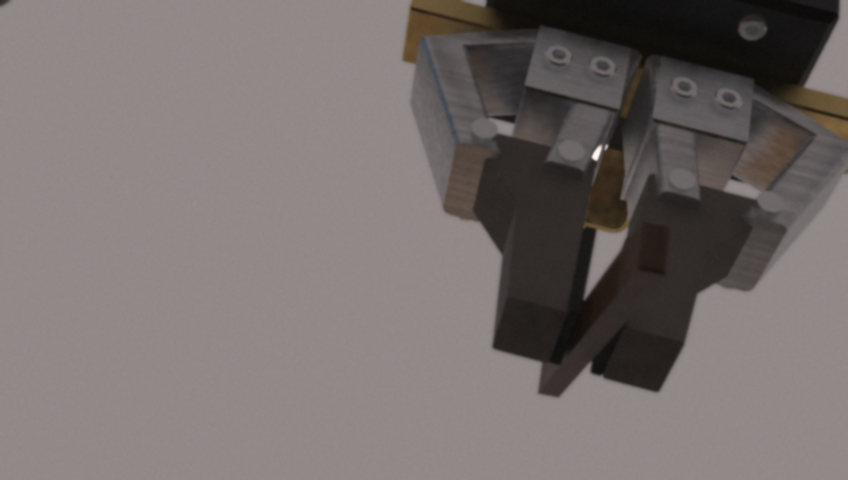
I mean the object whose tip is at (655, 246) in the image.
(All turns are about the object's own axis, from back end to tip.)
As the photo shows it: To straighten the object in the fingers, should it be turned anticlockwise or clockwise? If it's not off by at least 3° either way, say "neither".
Clockwise
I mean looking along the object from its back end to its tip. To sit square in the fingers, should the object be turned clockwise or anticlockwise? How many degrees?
Anticlockwise, 5°
